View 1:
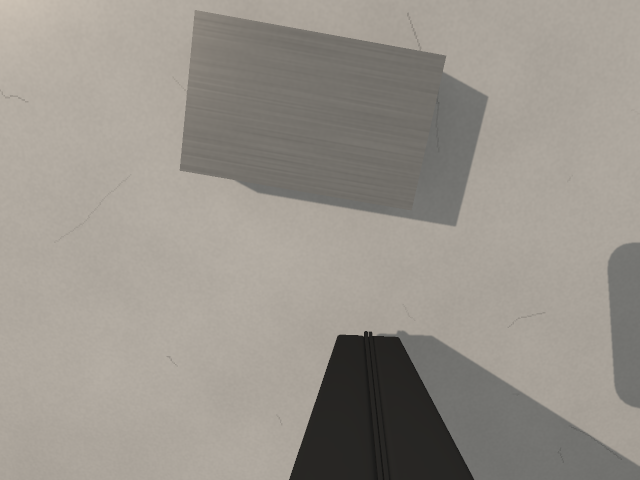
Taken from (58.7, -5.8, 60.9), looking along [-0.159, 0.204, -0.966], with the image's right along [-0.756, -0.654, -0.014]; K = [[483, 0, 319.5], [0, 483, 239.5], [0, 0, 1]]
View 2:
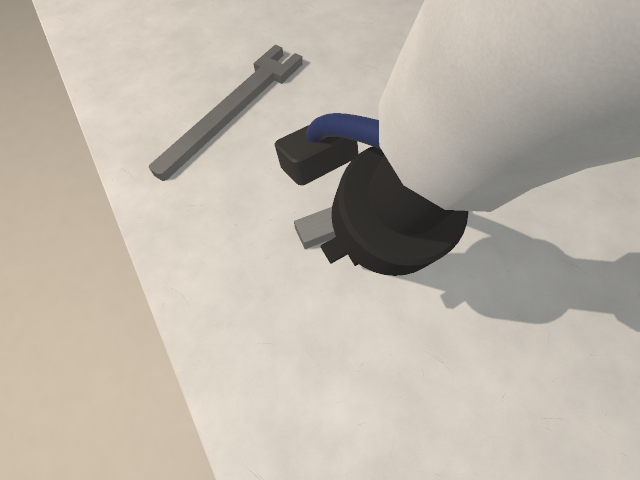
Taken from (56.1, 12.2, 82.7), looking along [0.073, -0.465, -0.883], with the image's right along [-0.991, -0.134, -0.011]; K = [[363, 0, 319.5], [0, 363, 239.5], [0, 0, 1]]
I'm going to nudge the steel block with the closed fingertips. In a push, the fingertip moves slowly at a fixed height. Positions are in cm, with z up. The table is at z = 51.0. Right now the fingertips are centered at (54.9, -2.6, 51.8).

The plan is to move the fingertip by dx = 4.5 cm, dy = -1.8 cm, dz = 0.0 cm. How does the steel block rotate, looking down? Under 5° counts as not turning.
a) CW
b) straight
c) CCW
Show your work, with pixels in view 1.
The push goes from (365, 353) to (254, 141).
In view 1, it goes mostly up.
The center of mass is at (309, 114).
The push's line passes left of the center of mass.
Pushing up, left of the center of mass, turns it clockwise.
Answer: a
